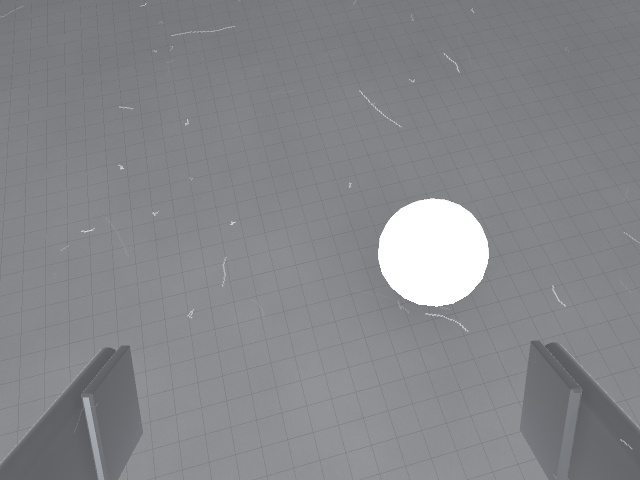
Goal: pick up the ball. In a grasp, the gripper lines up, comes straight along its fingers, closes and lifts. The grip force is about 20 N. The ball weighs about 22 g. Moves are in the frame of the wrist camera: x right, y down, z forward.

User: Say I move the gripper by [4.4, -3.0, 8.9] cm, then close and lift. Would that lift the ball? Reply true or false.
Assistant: true

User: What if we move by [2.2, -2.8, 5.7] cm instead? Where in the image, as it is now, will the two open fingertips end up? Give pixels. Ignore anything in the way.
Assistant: [268, 253] and [517, 249]

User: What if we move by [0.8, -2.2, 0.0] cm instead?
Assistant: [175, 289] and [562, 284]
